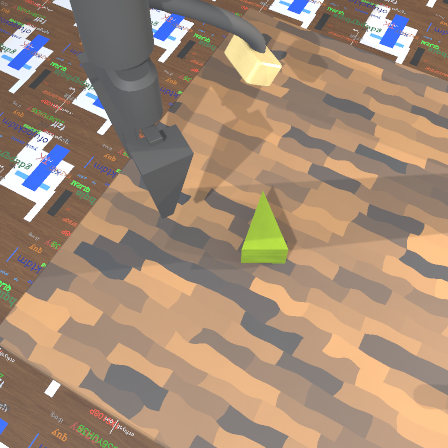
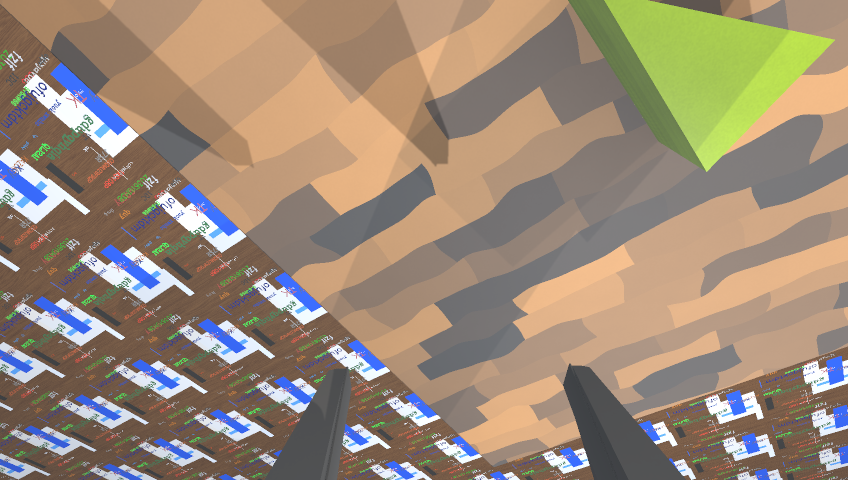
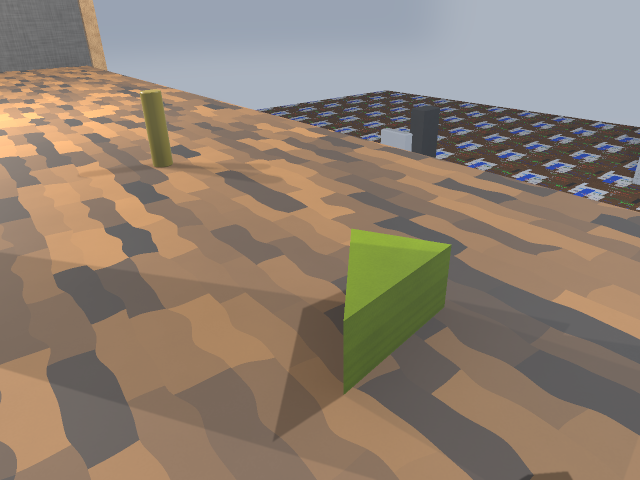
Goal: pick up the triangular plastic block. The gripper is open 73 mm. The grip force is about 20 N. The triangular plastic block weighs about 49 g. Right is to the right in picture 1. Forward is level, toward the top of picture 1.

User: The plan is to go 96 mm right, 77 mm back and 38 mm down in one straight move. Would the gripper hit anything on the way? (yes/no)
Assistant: no
